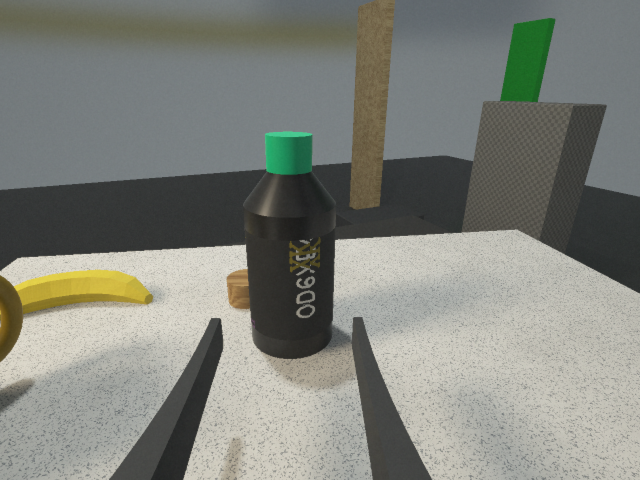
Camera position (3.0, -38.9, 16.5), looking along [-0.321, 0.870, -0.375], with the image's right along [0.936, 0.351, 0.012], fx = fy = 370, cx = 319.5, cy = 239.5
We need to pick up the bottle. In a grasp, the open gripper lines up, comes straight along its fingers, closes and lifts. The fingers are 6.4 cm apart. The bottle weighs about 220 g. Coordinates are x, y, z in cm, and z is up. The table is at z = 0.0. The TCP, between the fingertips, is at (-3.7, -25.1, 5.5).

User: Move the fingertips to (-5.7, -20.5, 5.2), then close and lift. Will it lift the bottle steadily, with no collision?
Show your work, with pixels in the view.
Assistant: Open fingertips: (238, 286) and (341, 286)
Their height above the table: 5.2 cm
Way in: clear.
The fingers overlap it by 0.5 cm from their tips.
They only catch its edge, so the first finger pushes it aside.
Answer: No.
